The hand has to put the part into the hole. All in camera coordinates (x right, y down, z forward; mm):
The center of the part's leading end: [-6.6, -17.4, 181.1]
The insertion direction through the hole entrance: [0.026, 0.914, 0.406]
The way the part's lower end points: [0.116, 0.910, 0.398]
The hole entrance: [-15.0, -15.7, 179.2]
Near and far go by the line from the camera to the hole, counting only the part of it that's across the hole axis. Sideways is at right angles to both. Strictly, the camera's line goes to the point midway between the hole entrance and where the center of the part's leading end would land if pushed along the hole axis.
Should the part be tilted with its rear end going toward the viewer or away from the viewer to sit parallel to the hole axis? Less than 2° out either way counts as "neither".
neither

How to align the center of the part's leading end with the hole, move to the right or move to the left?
Left

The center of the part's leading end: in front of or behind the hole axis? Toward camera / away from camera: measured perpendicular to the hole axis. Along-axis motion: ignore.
Behind

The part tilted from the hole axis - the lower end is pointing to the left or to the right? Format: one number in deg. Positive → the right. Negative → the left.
+5.2
